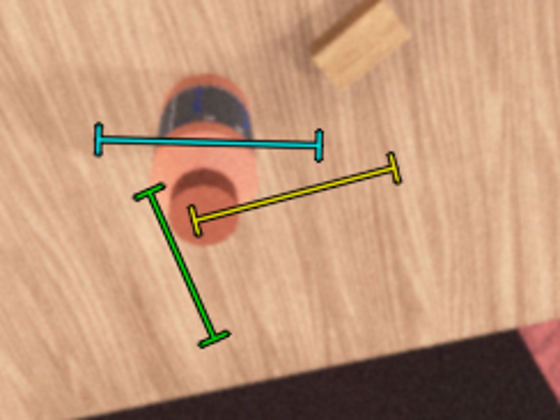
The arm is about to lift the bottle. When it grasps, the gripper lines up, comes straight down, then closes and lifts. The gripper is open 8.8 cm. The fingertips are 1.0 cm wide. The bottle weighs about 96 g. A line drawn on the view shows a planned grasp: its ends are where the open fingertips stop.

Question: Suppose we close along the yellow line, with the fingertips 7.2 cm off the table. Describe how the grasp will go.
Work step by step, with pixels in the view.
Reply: Open fingertips: (194, 220) and (394, 167)
Way in: a finger hits the bottle at (190, 221).
Answer: A finger hits the bottle on the way in.
